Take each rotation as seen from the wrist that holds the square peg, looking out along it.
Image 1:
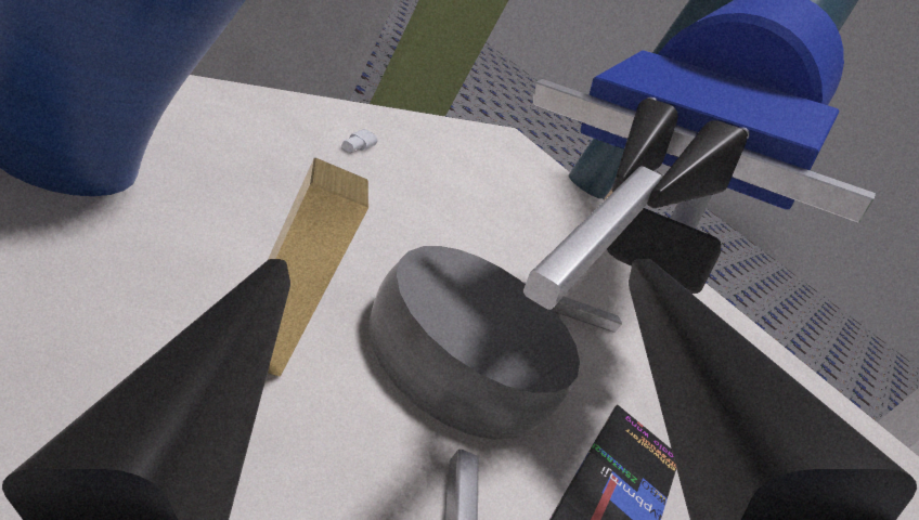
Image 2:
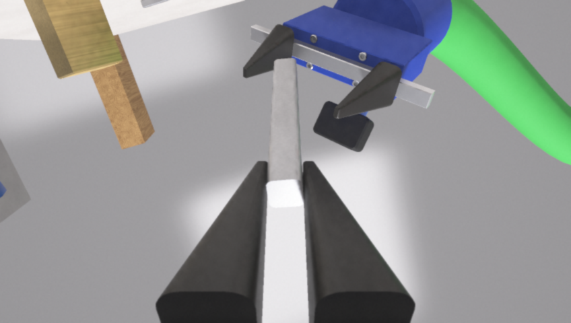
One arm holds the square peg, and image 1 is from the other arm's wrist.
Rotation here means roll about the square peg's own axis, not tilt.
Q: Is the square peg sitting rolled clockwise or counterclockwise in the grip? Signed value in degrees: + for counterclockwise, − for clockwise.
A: 6
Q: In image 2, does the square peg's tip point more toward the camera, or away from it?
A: Away
